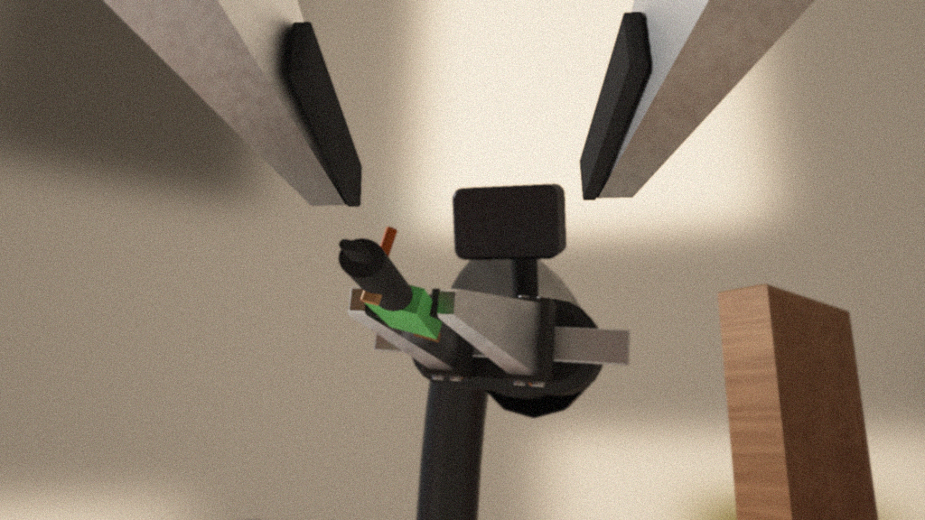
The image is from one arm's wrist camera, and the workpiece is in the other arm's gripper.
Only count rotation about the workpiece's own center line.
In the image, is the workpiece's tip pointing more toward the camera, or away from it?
Toward

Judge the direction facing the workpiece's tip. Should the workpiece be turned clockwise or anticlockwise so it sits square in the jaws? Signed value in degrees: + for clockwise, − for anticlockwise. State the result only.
-10

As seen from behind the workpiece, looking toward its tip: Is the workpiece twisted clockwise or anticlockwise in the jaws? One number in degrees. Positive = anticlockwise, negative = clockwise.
10

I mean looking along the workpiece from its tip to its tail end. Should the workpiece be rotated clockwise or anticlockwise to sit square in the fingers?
Anticlockwise
